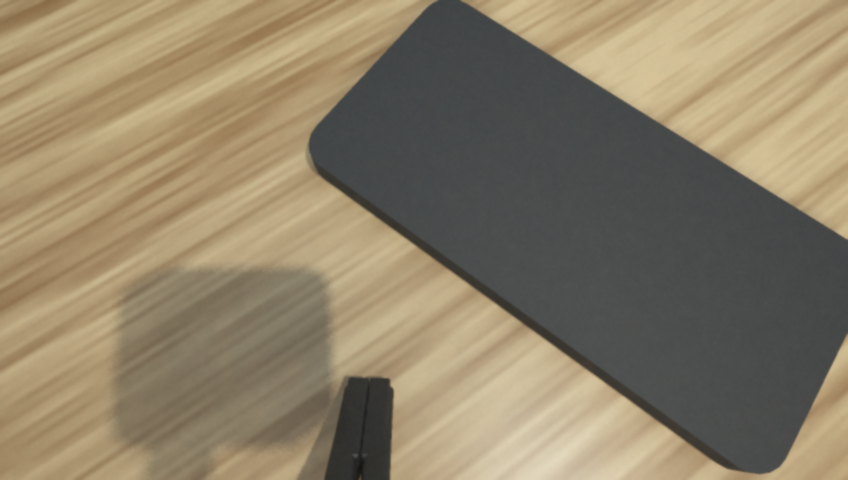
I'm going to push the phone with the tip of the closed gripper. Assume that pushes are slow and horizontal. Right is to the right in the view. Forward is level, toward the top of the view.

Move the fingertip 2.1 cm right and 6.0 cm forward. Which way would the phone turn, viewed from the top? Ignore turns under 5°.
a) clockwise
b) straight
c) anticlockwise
a

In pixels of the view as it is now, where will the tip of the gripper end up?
(446, 176)

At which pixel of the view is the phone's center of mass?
(578, 209)

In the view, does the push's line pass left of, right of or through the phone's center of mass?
Left of it
